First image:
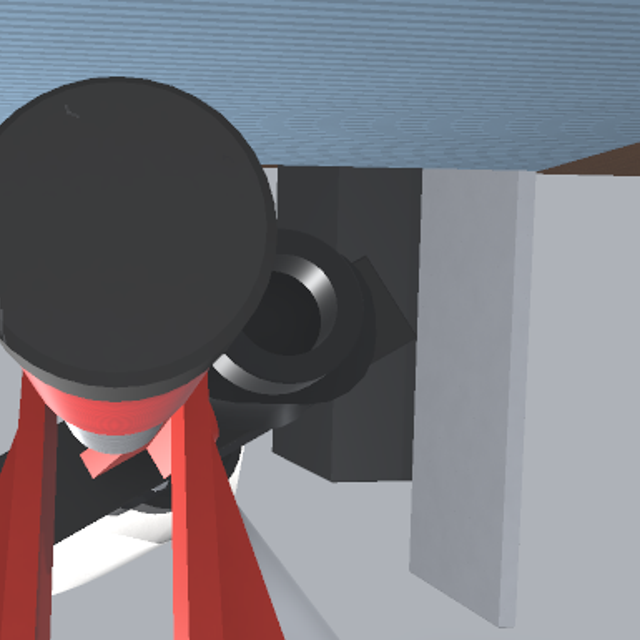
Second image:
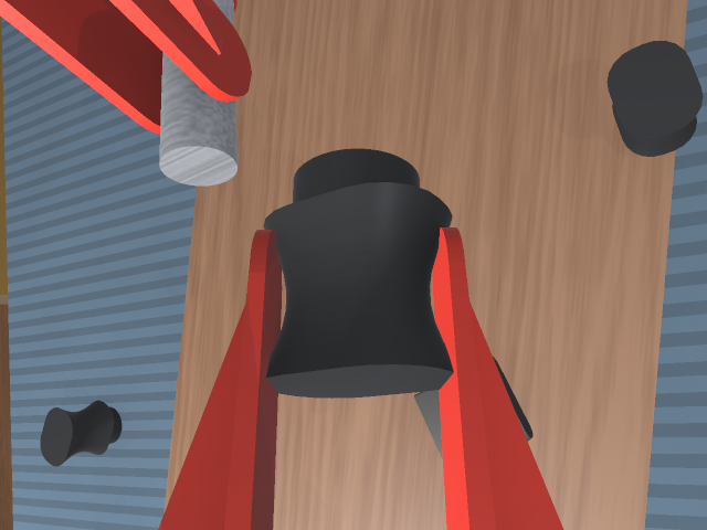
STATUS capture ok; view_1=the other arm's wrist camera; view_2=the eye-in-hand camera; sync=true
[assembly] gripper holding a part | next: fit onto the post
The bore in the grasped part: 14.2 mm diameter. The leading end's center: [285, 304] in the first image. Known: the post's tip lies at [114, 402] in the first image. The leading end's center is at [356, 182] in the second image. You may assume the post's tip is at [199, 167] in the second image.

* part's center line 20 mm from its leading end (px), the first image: [251, 340]
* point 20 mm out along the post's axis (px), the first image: [114, 418]
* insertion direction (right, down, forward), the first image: [0.00, -0.12, -0.99]
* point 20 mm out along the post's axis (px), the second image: [198, 274]
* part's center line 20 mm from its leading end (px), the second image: [357, 291]
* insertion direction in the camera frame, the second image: [-0.10, -0.93, 0.36]
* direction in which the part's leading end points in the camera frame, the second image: [-0.01, -0.93, 0.37]
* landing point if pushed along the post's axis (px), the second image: [353, 156]
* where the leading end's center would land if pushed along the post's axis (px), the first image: [294, 294]

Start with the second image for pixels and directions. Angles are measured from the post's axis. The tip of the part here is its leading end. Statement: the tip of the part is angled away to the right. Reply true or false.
true

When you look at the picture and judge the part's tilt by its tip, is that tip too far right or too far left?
The tip is too far right.

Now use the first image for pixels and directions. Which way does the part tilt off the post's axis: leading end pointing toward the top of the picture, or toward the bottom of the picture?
up
